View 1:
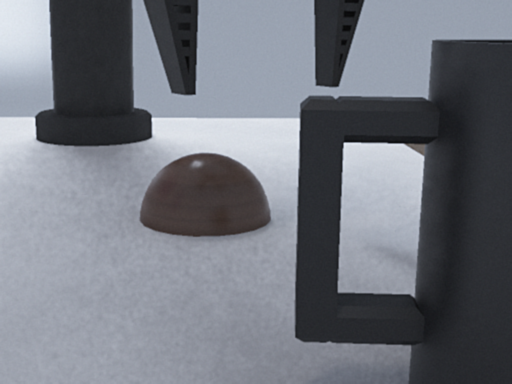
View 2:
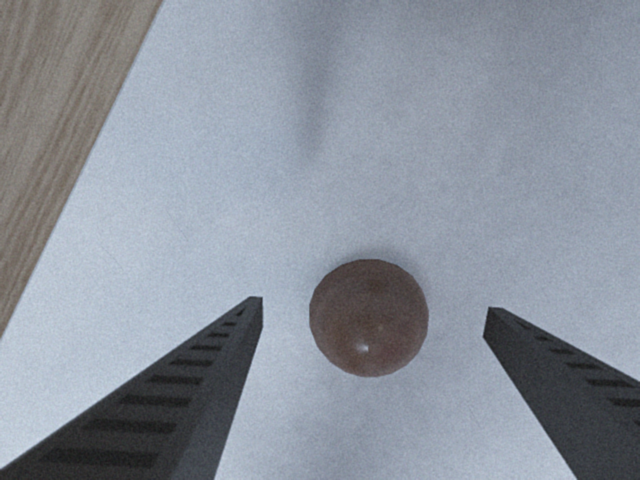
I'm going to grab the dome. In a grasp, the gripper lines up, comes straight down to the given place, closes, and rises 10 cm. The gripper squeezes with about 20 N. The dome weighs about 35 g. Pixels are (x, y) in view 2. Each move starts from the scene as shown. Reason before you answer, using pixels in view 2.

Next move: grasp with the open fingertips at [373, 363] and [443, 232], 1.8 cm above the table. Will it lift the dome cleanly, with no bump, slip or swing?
Way in: a finger hits the dome at [364, 370].
Answer: No.

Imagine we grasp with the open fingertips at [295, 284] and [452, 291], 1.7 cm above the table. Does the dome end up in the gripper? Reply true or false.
Way in: clear.
The fingers overlap it by 0.7 cm from their tips.
They meet a corner or a slope.
That's too steep for friction to hold.
Answer: false
